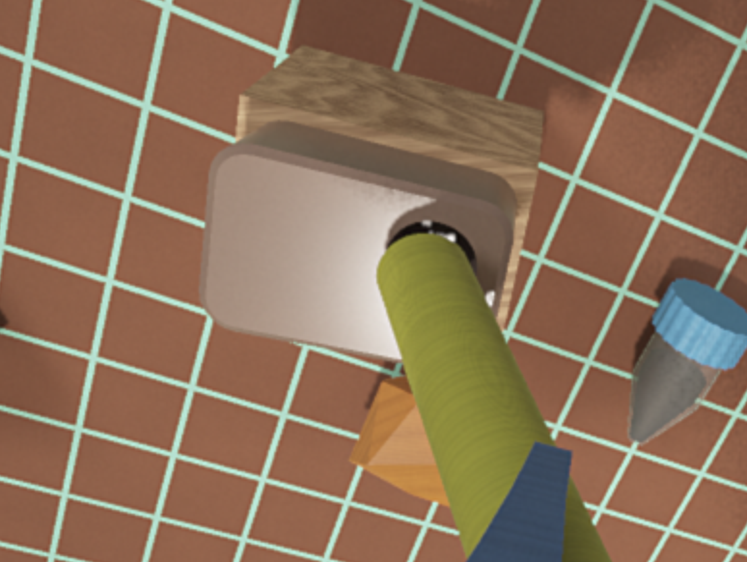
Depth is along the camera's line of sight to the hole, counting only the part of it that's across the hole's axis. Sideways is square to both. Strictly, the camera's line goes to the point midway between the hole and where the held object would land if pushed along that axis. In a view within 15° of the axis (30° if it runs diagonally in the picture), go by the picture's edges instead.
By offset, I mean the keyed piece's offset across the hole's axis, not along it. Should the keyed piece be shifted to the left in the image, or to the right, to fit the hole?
It should be shifted to the right.

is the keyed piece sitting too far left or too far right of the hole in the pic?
too far left

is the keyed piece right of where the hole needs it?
no

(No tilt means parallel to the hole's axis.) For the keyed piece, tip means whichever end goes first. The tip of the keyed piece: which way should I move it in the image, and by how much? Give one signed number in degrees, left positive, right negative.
-20°

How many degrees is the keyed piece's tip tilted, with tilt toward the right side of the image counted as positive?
-20°

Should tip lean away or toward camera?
away

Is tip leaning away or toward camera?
toward

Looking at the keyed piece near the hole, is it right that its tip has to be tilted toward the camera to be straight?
No
